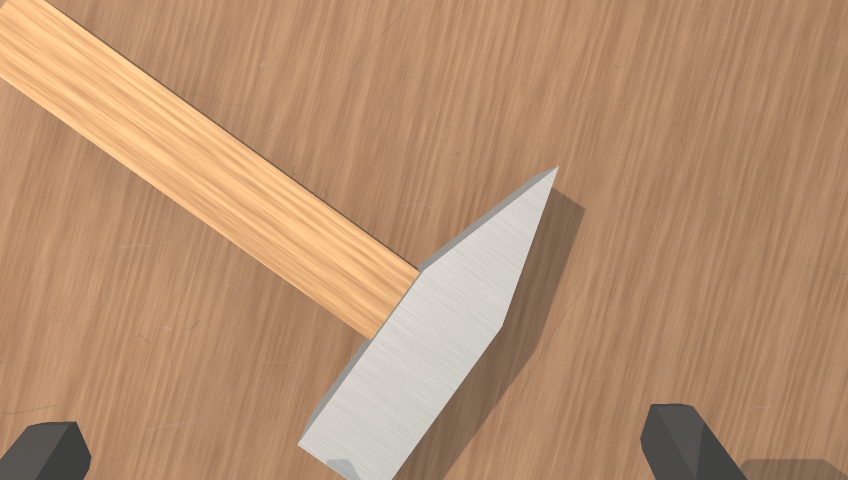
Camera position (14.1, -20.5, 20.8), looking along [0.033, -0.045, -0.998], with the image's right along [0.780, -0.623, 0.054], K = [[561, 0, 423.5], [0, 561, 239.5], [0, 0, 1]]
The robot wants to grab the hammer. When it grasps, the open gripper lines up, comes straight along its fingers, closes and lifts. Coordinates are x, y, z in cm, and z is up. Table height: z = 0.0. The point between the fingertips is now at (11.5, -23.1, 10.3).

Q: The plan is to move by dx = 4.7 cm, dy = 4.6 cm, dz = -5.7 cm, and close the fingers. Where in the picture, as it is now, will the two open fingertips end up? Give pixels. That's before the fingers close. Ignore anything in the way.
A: (224, 135) and (587, 133)

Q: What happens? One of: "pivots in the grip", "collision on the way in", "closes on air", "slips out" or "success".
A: closes on air
